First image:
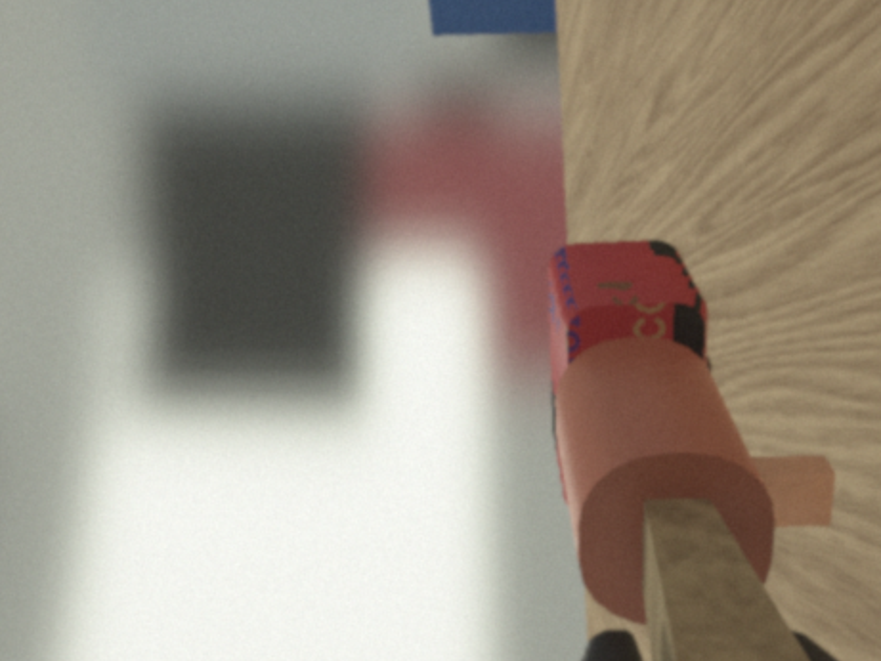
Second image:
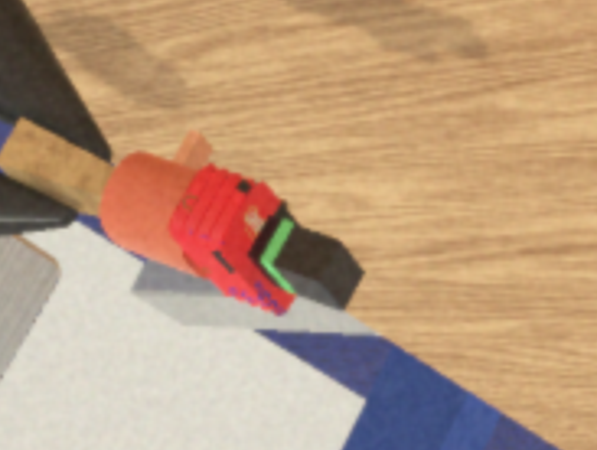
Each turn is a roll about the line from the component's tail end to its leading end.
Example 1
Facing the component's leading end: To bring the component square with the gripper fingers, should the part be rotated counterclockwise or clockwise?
Counterclockwise
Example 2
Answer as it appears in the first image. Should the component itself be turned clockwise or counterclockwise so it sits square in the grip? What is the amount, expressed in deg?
Clockwise, 4 degrees
